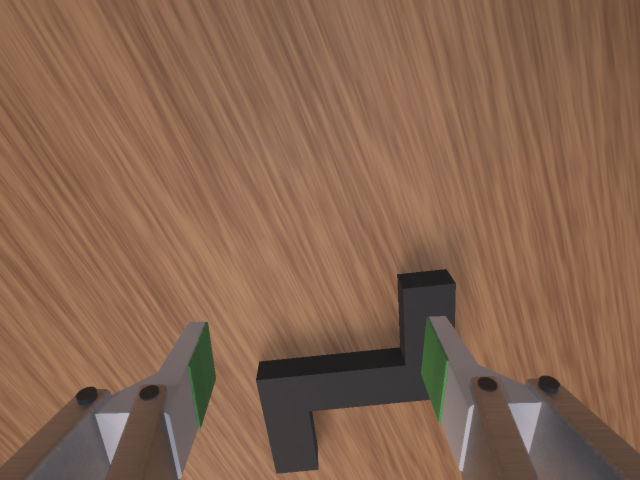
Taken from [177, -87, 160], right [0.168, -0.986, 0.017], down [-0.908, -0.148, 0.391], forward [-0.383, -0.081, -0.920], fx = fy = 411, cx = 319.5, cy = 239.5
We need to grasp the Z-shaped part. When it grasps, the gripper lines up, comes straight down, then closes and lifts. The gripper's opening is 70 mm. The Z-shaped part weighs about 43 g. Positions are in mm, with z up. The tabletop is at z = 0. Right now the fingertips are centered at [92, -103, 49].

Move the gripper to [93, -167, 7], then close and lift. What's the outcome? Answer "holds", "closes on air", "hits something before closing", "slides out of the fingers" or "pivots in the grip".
holds
